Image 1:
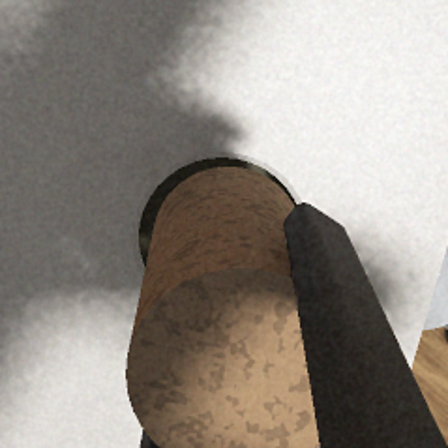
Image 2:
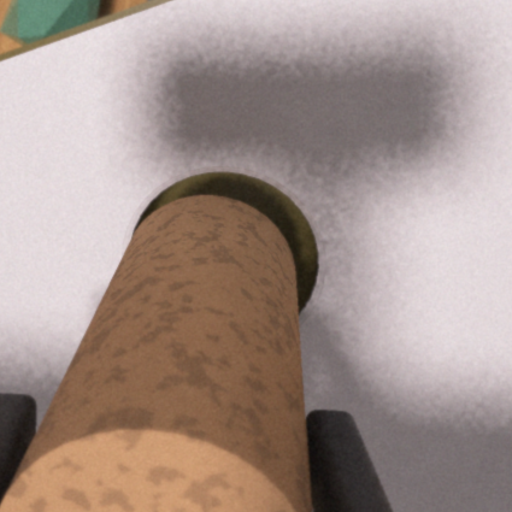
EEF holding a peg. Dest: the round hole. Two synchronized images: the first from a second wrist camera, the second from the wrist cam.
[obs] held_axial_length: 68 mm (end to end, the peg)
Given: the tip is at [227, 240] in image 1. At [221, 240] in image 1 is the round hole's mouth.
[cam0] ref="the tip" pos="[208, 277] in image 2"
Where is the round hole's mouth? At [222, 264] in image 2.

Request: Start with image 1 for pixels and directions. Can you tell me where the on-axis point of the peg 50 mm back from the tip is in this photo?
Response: [235, 328]
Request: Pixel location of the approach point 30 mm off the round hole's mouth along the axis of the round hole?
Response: [225, 286]
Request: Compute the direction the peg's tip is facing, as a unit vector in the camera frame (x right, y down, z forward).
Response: [-0.01, -0.32, 0.95]
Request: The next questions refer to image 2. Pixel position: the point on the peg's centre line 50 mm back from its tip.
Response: [174, 452]
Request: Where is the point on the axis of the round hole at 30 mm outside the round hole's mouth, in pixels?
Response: [210, 342]
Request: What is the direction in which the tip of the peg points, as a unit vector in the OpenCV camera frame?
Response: [0.09, -0.28, 0.96]
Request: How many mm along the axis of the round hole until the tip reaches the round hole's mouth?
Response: 6.2 mm
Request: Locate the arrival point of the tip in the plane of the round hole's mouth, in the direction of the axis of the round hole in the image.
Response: [211, 264]
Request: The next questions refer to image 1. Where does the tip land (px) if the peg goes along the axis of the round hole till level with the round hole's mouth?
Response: [226, 232]
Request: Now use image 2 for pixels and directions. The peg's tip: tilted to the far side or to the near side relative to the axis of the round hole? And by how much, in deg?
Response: Near side, 1°
